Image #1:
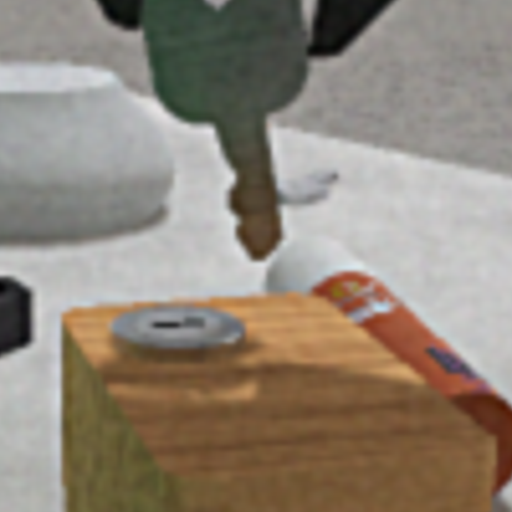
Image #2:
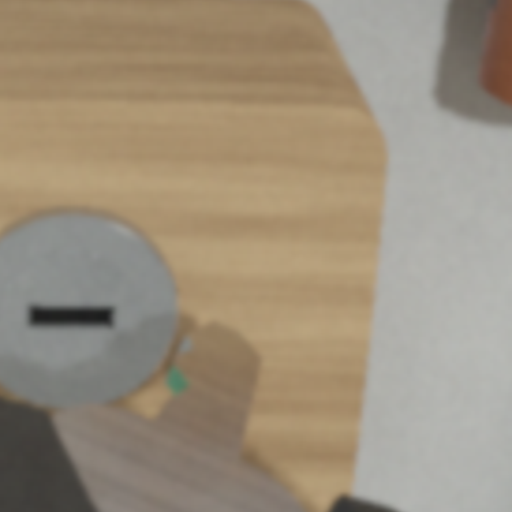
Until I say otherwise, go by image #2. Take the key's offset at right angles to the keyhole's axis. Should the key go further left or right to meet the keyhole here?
left
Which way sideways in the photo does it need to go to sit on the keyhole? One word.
left
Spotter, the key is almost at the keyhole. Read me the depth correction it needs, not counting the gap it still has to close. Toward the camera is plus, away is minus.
-1 mm
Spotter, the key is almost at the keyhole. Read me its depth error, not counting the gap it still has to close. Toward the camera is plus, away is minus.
+1 mm
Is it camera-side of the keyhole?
Yes.
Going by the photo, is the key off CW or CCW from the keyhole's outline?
It's off 20.1° CW.
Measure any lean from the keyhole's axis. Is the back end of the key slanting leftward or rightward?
It slants leftward.
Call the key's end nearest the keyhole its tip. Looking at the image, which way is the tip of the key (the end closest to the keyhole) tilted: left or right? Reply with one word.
right
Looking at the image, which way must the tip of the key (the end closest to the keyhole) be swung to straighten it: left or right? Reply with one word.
left
